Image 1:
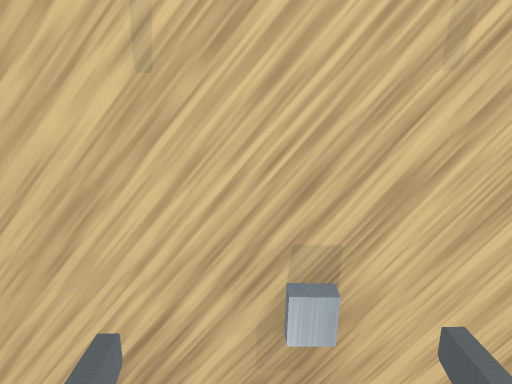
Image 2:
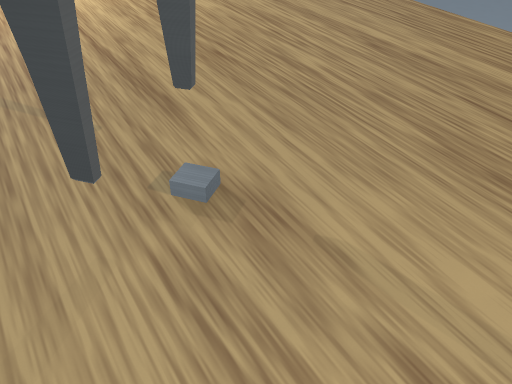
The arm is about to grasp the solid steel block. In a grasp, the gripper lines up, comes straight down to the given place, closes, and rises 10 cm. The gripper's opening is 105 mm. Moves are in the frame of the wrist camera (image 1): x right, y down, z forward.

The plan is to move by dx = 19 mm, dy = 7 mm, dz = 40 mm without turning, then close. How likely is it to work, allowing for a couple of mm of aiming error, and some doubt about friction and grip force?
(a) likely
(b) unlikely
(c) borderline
b

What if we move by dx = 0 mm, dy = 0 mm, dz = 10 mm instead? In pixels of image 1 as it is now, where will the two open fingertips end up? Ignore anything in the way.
(129, 336) and (427, 331)
